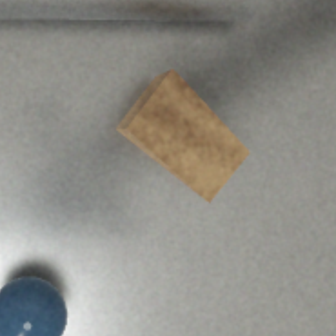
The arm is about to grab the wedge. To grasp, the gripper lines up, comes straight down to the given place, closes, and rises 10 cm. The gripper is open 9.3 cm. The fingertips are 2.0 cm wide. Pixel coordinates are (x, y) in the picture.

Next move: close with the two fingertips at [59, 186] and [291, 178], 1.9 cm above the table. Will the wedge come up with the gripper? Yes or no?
No
